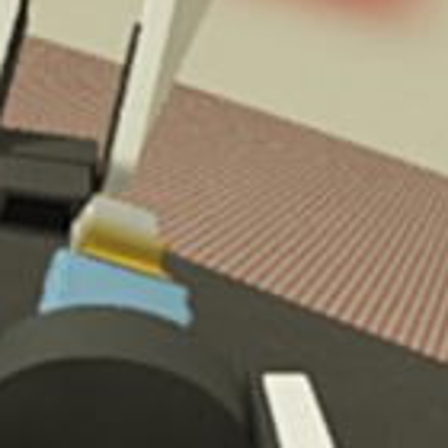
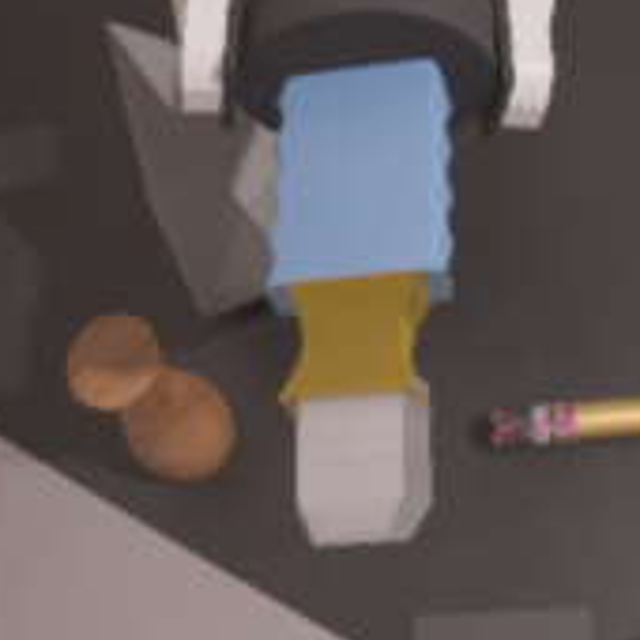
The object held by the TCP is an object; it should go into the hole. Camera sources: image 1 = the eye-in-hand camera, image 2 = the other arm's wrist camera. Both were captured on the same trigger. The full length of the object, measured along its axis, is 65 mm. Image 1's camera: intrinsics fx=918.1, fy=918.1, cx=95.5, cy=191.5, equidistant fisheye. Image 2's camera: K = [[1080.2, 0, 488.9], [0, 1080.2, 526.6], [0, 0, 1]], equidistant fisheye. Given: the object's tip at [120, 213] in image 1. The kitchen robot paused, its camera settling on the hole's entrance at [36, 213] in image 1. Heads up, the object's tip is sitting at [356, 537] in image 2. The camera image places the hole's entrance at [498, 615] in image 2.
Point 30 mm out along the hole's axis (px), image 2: [478, 343]
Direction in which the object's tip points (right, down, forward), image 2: [0.03, 0.97, -0.26]
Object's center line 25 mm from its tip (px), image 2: [358, 306]
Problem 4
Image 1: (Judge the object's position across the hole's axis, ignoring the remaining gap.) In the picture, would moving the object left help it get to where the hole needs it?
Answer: Yes
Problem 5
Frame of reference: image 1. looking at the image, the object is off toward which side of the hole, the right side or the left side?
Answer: the right side
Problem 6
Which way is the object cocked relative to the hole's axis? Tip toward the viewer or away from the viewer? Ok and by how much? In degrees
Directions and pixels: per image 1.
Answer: 0.0 degrees
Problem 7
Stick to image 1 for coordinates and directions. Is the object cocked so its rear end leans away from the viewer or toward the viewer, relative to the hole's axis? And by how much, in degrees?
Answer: 0.0 degrees
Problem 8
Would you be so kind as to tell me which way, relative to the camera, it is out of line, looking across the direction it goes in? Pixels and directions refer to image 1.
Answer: Toward the camera
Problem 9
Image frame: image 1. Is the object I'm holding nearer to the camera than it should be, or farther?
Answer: It's nearer than it should be.
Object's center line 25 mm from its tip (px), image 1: [117, 285]
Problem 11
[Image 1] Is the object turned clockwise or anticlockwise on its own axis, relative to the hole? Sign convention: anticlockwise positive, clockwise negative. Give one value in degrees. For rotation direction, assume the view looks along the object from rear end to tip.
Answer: -10.3
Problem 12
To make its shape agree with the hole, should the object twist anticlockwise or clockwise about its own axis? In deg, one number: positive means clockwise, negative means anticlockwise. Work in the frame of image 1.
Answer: -10.3
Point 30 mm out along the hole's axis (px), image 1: [23, 297]
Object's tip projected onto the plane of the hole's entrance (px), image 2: [359, 614]
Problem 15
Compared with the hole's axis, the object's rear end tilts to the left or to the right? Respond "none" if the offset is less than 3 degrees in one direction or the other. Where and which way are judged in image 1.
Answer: none
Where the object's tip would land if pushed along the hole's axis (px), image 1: [119, 196]
